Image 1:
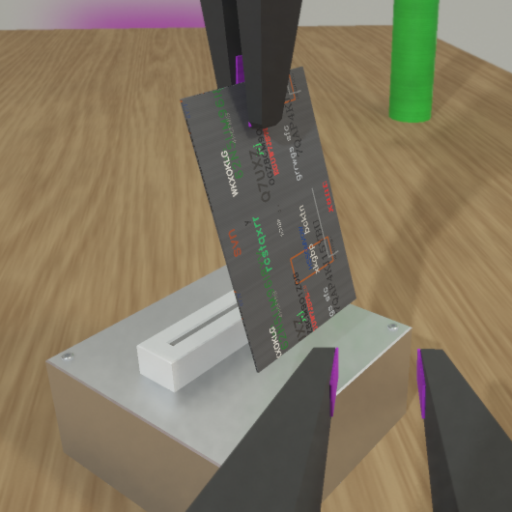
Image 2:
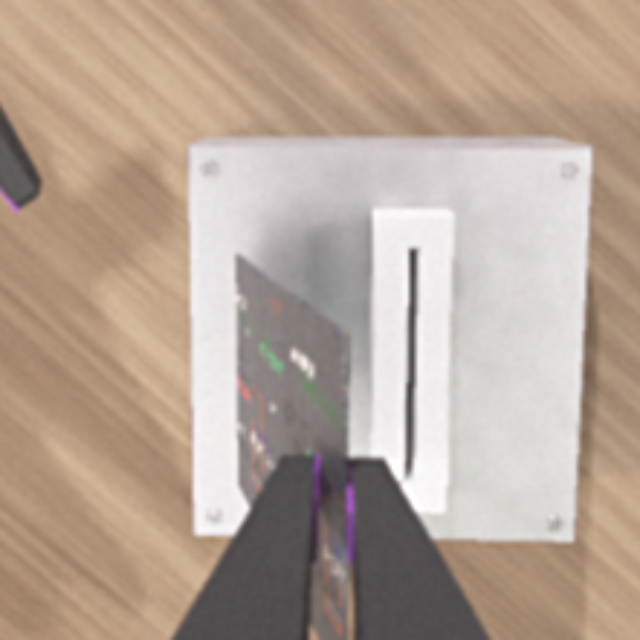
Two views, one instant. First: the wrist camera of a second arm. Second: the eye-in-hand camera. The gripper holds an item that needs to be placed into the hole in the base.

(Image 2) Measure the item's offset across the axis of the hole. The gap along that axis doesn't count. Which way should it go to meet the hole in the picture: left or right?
Right
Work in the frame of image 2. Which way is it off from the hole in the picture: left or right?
Left
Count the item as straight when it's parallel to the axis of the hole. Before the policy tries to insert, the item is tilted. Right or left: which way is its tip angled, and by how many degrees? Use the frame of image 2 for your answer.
Left, 16 degrees
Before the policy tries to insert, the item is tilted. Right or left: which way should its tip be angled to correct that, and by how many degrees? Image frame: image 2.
Right, 16 degrees
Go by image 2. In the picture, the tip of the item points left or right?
left
